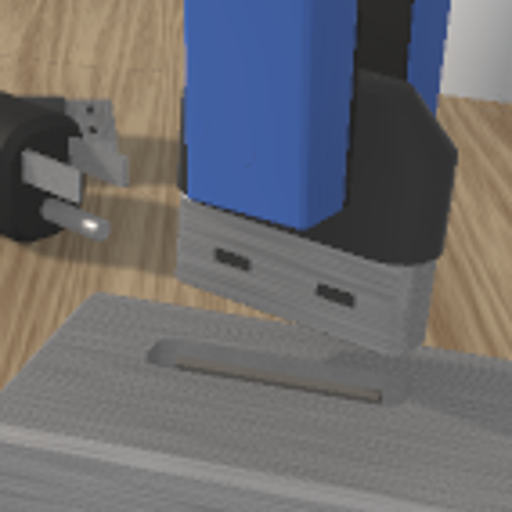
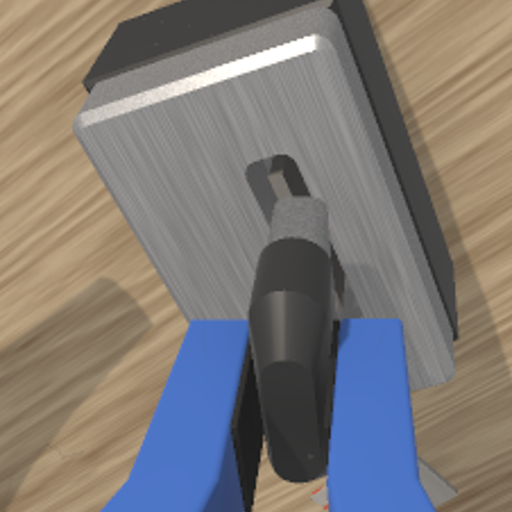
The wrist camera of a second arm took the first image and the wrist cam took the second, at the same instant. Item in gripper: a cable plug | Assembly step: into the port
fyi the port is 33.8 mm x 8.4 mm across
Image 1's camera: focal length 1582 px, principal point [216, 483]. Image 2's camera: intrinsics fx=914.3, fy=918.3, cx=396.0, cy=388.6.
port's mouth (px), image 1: [277, 371]
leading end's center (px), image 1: [296, 308]
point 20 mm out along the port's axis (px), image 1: [287, 222]
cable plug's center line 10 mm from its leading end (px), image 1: [304, 233]
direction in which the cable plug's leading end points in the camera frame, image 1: [-0.07, 0.84, 0.53]
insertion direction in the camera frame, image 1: [-0.04, 0.85, 0.52]
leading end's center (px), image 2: [308, 288]
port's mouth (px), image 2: [307, 248]
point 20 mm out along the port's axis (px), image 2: [296, 323]
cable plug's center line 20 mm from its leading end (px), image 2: [298, 375]
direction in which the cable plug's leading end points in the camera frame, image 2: [0.00, -0.69, 0.73]
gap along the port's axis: 8.9 mm
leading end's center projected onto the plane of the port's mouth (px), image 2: [312, 257]
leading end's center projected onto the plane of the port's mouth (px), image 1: [291, 373]
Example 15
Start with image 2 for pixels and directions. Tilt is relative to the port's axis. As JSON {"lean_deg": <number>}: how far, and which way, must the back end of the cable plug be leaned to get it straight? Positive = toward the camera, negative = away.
{"lean_deg": 2}
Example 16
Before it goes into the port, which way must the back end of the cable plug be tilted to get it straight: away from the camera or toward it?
The back end must be tilted 2° toward the camera.
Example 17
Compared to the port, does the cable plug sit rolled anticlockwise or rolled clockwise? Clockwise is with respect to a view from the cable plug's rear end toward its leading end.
clockwise
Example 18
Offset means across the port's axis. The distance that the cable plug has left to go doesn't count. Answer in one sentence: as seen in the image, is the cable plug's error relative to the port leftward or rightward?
Its error is rightward.
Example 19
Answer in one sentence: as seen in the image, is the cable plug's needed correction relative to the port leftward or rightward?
Its needed correction is leftward.
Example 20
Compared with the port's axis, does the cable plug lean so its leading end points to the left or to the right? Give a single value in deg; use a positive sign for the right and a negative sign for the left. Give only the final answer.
0
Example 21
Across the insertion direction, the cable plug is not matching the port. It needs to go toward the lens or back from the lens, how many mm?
Toward the lens, 1.5 mm.
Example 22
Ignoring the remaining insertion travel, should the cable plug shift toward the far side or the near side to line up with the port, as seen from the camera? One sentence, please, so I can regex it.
It should shift toward the near side.
